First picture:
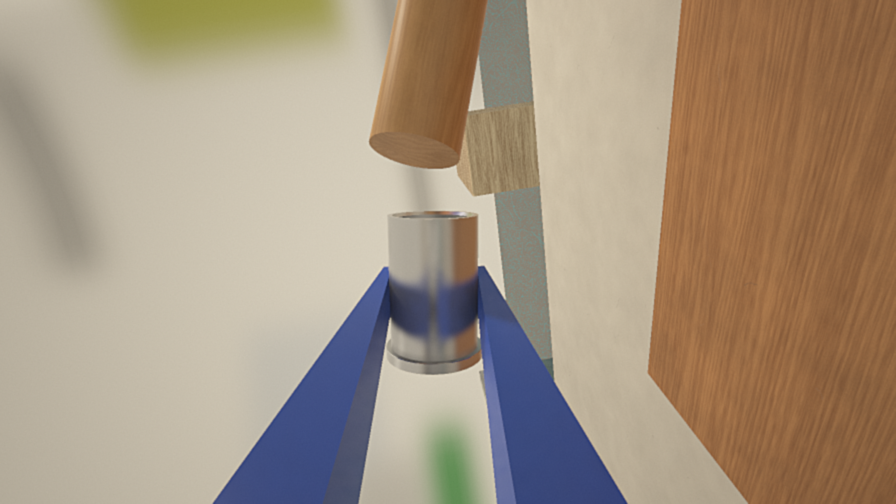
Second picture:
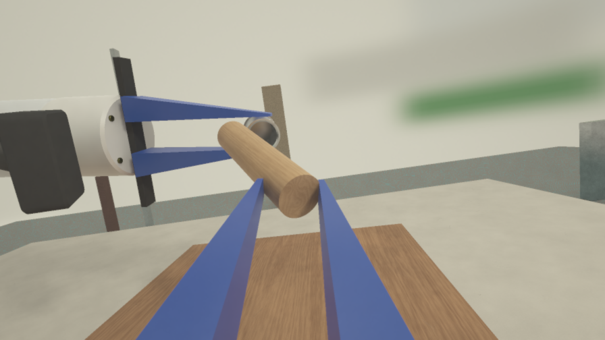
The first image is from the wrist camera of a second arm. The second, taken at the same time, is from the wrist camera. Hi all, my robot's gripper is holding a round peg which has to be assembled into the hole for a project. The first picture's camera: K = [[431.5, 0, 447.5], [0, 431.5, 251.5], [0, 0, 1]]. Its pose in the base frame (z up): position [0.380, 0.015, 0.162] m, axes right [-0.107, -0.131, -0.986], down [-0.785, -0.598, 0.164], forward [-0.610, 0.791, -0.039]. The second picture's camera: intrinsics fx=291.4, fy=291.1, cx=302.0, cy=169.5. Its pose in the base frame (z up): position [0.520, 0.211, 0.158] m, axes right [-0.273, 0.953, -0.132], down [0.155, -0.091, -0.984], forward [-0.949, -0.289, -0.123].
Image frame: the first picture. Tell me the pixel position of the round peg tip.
[414, 152]
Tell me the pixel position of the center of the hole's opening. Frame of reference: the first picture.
[432, 214]
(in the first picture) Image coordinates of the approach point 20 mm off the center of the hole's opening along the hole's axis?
[432, 143]
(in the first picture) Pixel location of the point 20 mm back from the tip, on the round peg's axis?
[429, 72]
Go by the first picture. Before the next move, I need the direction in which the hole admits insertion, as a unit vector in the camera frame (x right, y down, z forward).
[0.01, 0.98, 0.18]
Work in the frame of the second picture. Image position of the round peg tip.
[232, 136]
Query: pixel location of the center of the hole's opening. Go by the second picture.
[263, 135]
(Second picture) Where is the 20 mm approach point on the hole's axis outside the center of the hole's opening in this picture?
[265, 139]
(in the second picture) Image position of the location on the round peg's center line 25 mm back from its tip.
[245, 147]
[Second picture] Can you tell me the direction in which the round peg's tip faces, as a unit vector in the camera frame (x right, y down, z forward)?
[-0.50, -0.37, 0.78]
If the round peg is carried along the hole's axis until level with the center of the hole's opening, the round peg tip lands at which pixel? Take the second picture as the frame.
[233, 133]
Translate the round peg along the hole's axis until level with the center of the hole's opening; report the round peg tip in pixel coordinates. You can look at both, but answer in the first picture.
[415, 223]
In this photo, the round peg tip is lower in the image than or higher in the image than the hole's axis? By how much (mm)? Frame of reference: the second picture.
2.5 mm higher
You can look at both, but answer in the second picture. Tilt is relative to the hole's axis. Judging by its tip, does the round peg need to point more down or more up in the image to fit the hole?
down
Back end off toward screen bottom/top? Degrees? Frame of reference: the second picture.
Toward screen bottom, 9.5°
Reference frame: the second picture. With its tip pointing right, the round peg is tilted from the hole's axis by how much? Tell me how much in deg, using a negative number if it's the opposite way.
-18.3
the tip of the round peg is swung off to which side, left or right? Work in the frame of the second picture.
left
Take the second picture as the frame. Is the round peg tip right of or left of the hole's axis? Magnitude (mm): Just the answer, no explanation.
22.2 mm left
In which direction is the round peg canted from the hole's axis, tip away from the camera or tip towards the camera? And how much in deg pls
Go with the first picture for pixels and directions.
17.7° towards
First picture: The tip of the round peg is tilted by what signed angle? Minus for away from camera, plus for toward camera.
+17.7°
